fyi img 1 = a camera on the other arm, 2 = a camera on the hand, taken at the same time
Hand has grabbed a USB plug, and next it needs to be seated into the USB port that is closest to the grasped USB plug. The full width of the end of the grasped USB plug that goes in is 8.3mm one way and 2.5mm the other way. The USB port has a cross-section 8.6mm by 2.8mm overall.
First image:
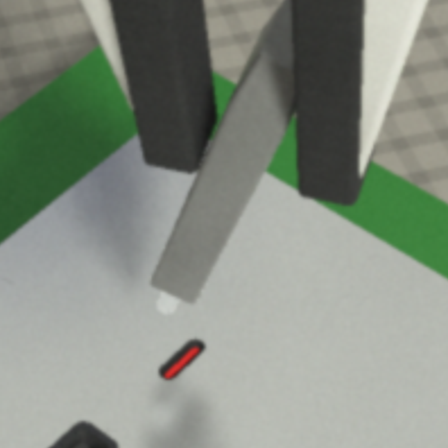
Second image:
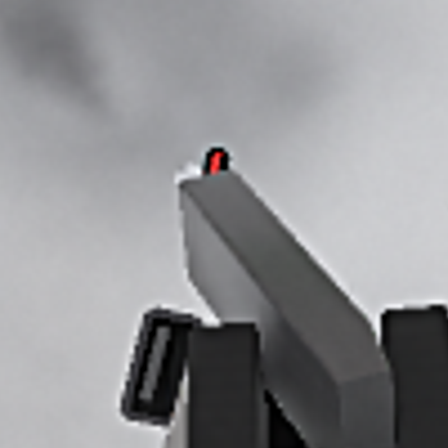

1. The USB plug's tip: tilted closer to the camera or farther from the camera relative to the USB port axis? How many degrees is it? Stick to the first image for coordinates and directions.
Farther, 9°
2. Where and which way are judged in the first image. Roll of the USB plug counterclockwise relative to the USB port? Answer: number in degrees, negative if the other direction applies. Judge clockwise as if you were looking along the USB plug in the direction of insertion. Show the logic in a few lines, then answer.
Across its tip, its midline runs from (164, 285) to (181, 293)
Matched to the USB port, that would run from (166, 283) to (180, 296)
So it's rolled about 21° counterclockwise
=> 21
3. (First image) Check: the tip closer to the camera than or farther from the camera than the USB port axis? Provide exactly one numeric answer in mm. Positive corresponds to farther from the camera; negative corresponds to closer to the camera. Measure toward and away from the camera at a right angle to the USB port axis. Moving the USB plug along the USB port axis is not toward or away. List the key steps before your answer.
The first image: tip at (173, 289), USB port at (182, 359)
The second image: tip at (190, 198), USB port at (211, 182)
Let g be the gap along the axis, d the offset away from the first image's camera, and s the offset to the right in the first image
s ≈ -1.8 mm
In the first image it looks 9.0 mm out along the axis: 0.61 g + 0.79 d + 0.01 s = 9.0
In the second image it looks 1.2 mm out along the axis: 0.34 g - 0.92 d - 0.21 s = 1.2
Solving: g = 10.8 mm, d = 3.1 mm
=> 3.1
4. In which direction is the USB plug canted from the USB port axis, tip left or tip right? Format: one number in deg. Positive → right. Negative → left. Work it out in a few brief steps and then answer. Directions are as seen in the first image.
Tip at (173, 289)
30 mm back along its center line: (239, 151)
If it were straight, that would be at (184, 112)
The difference has a component of 57.5 px right
At about 9.01 px/mm, that's 57.5 / 9.01 = 6.4 mm
Its back end leans asin(6.4 / 30) = 12° that way, so its tip points left
=> -12
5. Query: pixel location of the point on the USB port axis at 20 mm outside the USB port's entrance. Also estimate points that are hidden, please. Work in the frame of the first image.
(189, 260)
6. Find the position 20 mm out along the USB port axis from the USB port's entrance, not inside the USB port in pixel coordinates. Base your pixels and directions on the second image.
(223, 247)
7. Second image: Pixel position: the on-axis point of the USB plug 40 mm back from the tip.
(329, 372)
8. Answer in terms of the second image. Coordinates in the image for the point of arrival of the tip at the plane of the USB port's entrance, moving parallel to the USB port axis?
(185, 165)
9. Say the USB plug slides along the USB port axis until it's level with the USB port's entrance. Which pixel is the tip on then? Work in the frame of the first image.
(169, 341)
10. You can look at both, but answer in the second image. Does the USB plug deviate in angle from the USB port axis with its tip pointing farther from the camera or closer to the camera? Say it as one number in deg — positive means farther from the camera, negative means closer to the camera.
-6
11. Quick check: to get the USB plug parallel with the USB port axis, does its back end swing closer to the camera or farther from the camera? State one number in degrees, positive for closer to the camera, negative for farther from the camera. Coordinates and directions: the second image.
6
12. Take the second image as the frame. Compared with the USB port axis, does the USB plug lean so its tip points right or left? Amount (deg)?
Left, 14°
